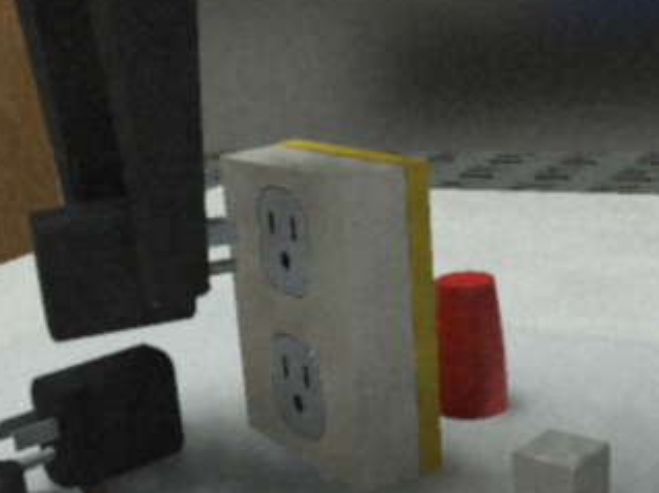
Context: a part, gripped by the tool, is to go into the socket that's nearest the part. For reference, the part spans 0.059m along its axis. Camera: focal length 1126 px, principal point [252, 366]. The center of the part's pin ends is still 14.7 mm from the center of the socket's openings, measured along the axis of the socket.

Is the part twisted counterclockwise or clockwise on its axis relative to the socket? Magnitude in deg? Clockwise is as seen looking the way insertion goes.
Counterclockwise, 1 deg
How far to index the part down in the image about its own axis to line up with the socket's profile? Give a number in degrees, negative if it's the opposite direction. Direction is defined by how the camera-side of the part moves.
1
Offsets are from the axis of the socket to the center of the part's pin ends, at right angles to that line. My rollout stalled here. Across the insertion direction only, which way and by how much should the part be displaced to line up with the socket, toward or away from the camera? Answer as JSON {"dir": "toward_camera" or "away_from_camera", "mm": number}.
{"dir": "toward_camera", "mm": 4.7}
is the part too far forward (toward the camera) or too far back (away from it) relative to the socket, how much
too far back, 4.7 mm
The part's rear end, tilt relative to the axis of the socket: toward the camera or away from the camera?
Away
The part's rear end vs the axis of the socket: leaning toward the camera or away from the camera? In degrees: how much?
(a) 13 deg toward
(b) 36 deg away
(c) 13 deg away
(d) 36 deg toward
c
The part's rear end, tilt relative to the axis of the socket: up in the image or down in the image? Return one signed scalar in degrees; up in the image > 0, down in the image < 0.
3
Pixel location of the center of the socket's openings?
[283, 242]
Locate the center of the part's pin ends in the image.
[233, 245]
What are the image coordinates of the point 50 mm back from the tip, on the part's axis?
[69, 273]
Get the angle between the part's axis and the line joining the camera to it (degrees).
77 deg
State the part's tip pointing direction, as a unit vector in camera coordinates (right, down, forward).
[0.96, -0.19, 0.23]
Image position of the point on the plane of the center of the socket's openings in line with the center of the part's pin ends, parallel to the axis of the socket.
[274, 236]
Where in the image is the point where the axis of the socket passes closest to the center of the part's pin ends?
[241, 251]
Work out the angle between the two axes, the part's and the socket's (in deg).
13 deg
